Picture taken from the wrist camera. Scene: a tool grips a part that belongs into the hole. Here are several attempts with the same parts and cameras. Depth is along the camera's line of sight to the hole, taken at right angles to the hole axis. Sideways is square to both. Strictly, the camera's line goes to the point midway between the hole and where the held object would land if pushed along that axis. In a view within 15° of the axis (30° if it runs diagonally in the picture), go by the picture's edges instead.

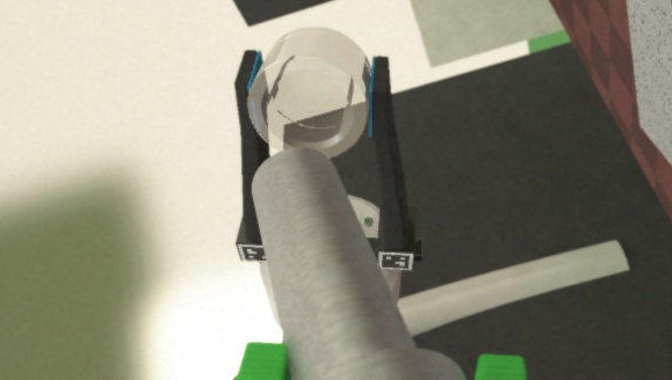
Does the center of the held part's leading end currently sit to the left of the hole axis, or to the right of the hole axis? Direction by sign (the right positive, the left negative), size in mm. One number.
2

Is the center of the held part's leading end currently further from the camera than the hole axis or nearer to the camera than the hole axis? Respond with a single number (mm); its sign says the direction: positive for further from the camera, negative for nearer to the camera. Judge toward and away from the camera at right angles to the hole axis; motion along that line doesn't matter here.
7

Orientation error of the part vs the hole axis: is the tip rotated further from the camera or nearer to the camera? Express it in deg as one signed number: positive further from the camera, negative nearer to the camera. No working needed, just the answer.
9

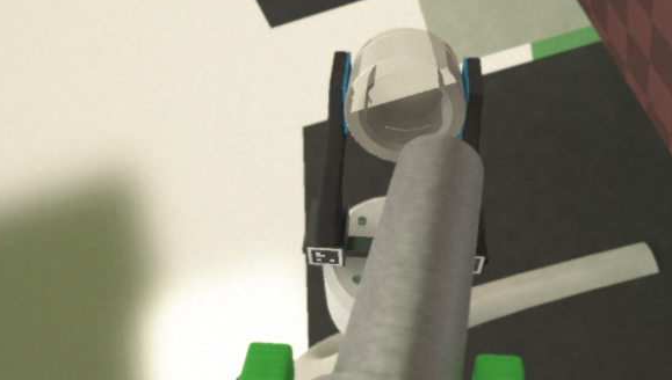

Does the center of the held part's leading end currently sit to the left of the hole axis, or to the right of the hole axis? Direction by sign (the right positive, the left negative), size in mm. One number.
10

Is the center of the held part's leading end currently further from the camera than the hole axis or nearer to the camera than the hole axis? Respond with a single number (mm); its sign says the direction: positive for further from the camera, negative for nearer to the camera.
4

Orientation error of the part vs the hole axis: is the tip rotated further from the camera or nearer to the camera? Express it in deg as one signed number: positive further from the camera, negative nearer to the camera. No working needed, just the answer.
-3

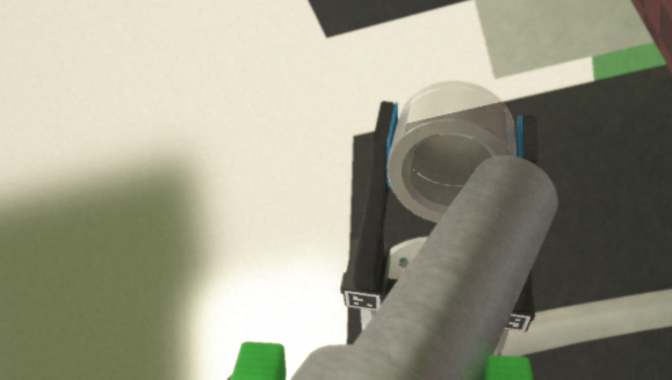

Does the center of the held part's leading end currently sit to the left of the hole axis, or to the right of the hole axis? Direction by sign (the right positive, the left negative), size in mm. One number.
18

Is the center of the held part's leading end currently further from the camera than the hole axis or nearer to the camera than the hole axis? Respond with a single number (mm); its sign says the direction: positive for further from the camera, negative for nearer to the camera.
-1

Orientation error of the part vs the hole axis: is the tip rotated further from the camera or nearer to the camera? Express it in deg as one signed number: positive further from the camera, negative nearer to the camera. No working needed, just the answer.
2

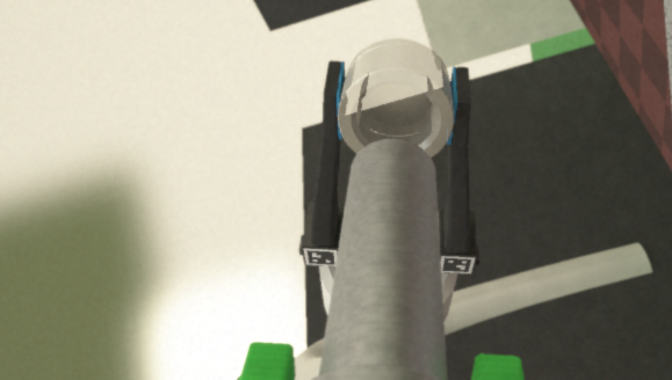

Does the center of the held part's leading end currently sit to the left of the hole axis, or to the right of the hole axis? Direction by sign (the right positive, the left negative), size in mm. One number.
0

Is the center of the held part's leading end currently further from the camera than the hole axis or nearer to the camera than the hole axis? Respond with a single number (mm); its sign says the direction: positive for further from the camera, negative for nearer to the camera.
0

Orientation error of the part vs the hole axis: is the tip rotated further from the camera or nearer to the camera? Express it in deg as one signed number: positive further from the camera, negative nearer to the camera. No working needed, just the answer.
0

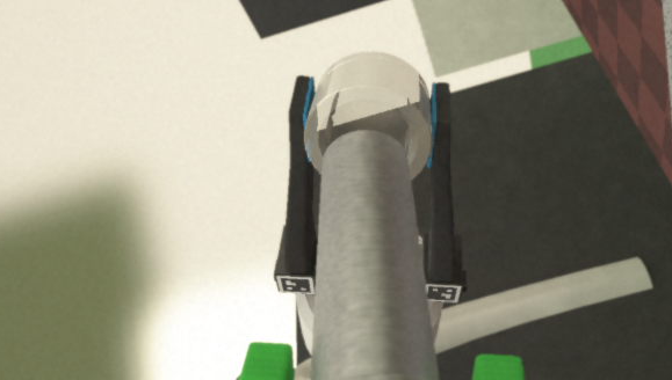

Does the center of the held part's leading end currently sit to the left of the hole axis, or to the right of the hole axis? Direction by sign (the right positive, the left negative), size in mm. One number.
0

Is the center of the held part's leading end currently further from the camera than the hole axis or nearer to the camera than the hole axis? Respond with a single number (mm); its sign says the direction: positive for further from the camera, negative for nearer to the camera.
0

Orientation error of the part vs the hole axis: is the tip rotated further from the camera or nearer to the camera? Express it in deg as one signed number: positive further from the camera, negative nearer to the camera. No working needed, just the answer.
-3

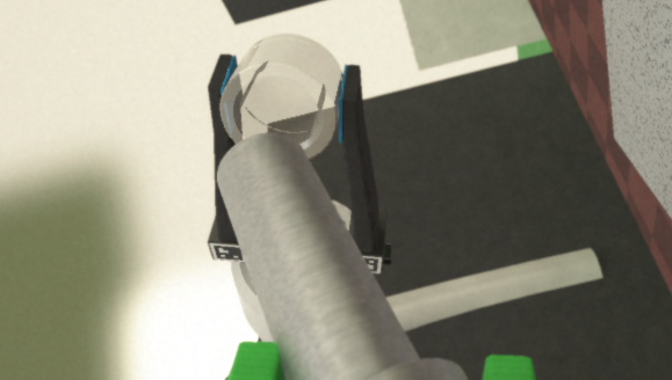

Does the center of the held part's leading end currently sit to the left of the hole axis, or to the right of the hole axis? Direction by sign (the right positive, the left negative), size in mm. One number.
0

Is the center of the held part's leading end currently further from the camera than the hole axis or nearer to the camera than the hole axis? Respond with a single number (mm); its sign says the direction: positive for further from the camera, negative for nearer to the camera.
-5

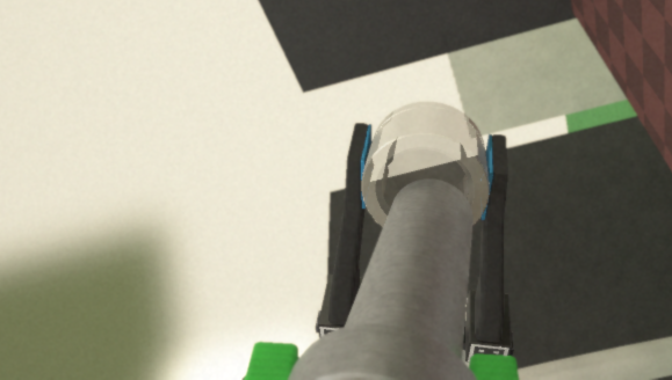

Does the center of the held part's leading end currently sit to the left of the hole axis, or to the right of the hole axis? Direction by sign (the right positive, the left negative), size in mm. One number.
3

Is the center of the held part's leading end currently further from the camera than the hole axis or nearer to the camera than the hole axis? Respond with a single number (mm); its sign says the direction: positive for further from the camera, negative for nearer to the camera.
6

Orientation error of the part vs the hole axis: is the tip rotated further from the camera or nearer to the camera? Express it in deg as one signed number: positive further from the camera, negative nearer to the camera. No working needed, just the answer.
7

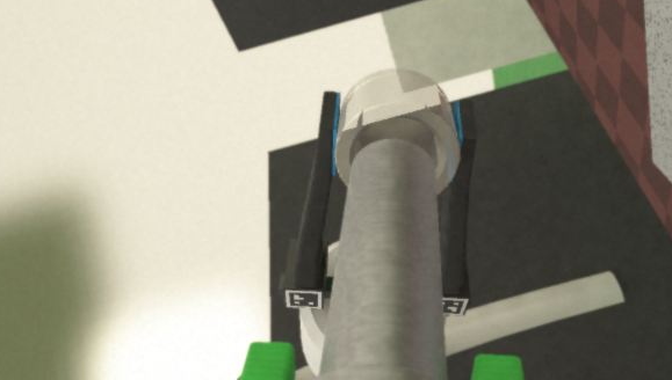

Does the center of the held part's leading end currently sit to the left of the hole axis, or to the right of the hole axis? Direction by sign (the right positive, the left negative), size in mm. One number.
-1

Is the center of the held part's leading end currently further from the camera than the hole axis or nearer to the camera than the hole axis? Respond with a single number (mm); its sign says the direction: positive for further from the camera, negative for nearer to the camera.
-2

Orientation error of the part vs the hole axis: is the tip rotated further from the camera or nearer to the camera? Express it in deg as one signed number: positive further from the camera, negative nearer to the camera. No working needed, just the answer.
-2
